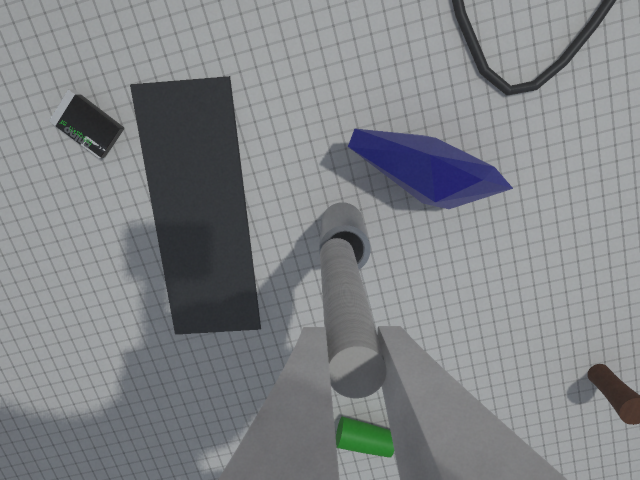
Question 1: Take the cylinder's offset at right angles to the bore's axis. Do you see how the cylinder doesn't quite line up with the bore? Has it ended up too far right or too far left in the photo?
It's ended up too far left.

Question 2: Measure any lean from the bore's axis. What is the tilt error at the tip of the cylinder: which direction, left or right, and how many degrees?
Left, 2°
